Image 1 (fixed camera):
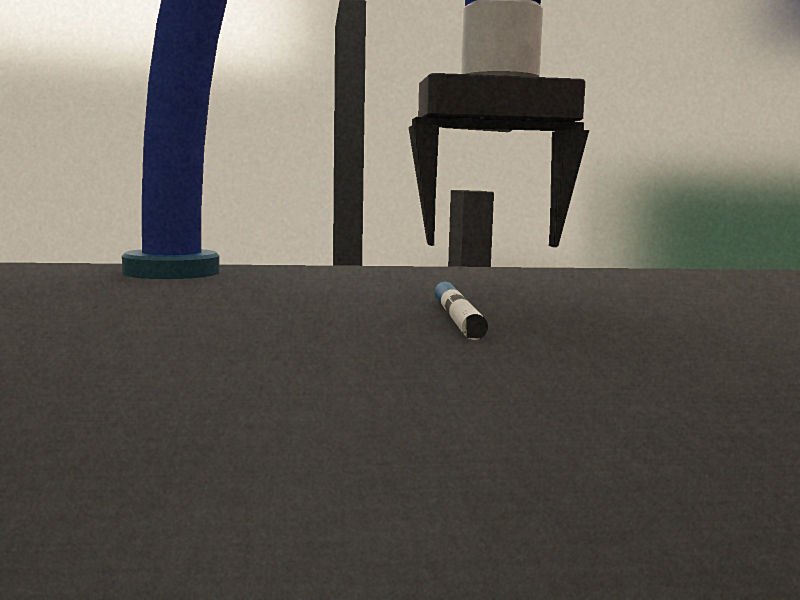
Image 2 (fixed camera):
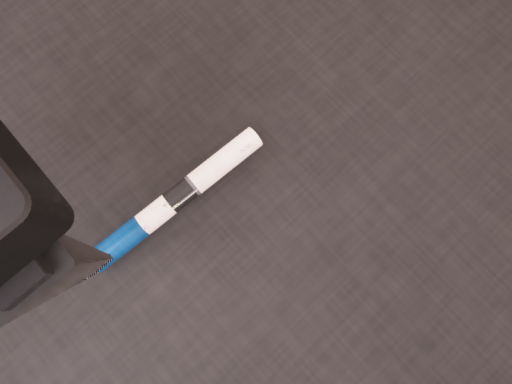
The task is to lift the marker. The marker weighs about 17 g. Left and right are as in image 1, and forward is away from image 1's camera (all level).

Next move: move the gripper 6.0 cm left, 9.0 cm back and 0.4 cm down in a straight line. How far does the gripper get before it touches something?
All the way
